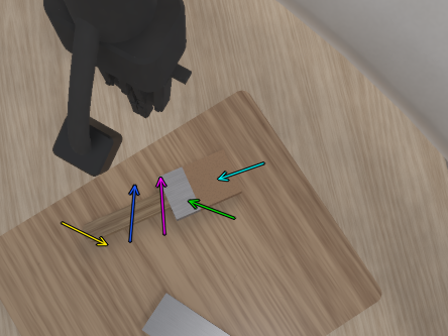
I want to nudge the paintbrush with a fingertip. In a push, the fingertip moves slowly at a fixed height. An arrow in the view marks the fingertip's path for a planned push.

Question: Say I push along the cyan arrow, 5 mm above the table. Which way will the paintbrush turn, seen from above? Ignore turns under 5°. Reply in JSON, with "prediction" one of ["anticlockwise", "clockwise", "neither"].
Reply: {"prediction": "neither"}
